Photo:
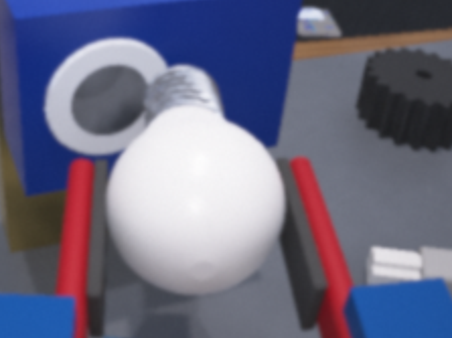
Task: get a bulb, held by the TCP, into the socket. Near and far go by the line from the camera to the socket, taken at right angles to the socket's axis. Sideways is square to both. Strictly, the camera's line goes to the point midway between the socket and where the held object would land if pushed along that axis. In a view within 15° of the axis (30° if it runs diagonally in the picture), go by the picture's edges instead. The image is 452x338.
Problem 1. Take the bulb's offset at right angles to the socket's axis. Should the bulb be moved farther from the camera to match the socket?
No
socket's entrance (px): [110, 101]
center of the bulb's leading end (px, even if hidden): [181, 96]
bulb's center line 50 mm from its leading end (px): [201, 260]
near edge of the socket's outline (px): [89, 73]
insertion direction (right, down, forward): [-0.34, -0.43, 0.84]
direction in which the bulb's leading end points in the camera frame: [0.00, -0.46, 0.89]
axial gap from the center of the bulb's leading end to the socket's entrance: 2.8 mm
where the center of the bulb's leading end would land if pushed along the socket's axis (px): [176, 90]
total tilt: 20°
